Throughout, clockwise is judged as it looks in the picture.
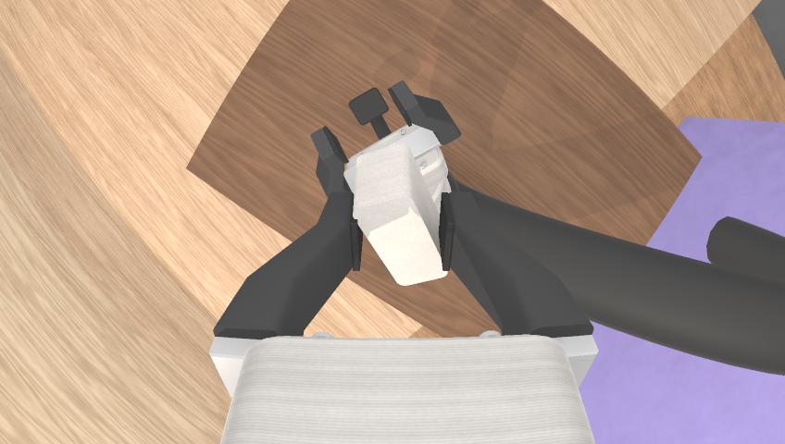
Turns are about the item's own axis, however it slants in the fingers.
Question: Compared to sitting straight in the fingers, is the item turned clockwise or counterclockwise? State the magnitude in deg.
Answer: Counterclockwise, 20.8°
